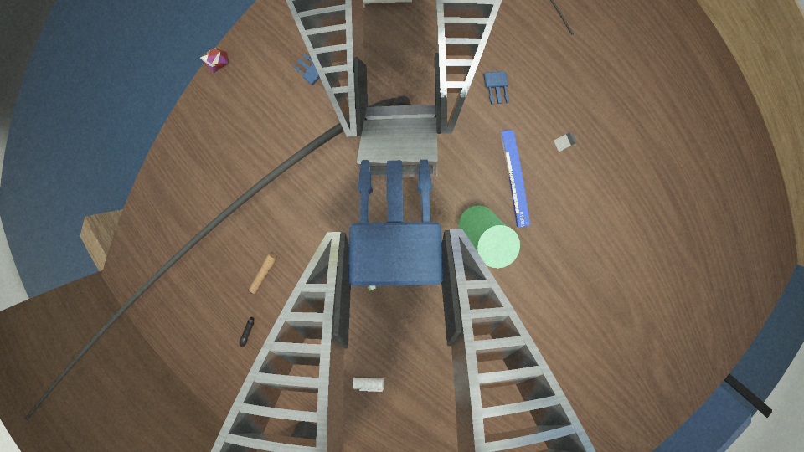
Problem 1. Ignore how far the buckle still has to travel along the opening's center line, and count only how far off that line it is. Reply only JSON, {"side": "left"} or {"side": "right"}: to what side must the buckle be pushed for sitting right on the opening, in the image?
{"side": "right"}

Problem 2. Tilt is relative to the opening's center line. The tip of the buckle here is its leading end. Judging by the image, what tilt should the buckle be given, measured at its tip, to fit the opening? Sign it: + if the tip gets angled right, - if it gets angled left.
4°

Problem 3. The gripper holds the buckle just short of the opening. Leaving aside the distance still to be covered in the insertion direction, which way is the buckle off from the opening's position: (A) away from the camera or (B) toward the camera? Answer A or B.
B

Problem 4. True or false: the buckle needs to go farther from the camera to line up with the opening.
True

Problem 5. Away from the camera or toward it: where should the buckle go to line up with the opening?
Away from it

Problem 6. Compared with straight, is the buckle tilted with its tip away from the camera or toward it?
It's tilted with its tip toward the camera.

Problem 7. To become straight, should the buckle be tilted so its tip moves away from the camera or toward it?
It should be tilted so its tip moves away from the camera.

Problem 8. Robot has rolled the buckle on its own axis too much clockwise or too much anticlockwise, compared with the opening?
clockwise

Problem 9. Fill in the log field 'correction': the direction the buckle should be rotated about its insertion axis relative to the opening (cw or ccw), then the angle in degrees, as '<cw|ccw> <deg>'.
ccw 6
